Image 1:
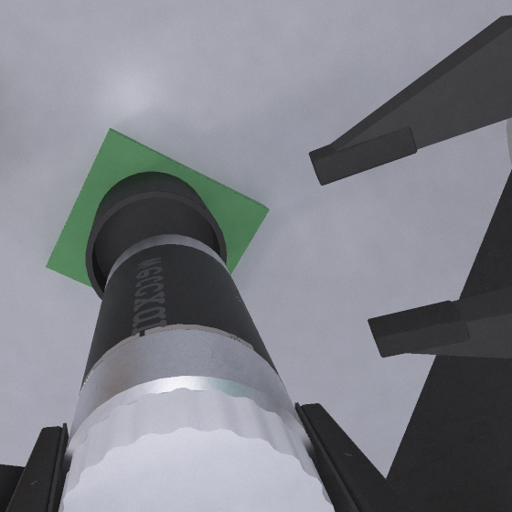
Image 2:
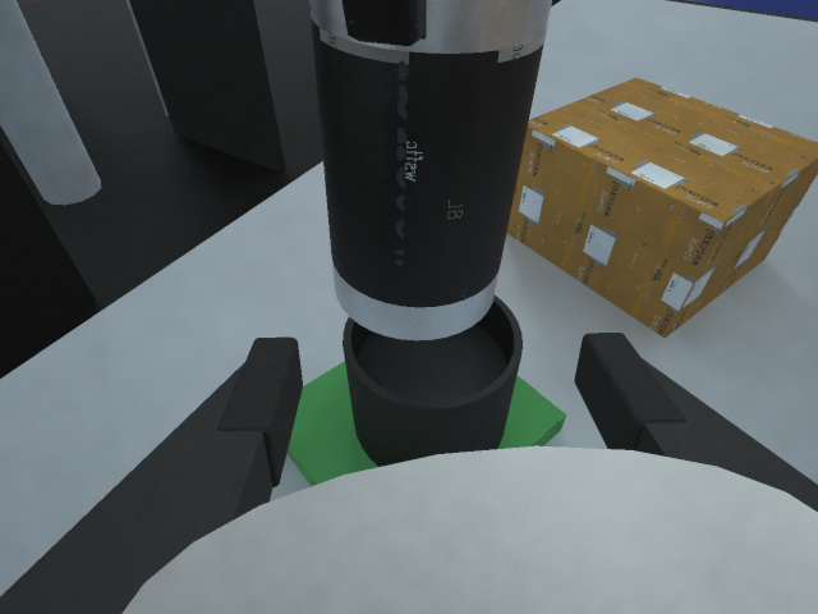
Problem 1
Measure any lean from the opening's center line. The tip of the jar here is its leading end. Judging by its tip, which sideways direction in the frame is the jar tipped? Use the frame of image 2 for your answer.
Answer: Left
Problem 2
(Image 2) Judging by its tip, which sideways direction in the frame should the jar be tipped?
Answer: Right
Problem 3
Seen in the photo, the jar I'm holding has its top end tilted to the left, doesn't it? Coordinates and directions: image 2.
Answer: No
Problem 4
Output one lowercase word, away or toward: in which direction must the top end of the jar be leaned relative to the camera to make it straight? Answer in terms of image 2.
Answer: toward
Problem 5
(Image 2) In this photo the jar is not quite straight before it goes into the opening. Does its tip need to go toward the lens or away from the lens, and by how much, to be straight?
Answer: Away from the lens, 2°
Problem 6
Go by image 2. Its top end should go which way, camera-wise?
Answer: Toward the camera.
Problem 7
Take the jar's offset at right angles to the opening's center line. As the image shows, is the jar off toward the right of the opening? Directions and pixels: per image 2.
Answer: No
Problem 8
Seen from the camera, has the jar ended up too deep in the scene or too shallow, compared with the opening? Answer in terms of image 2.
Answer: Too shallow
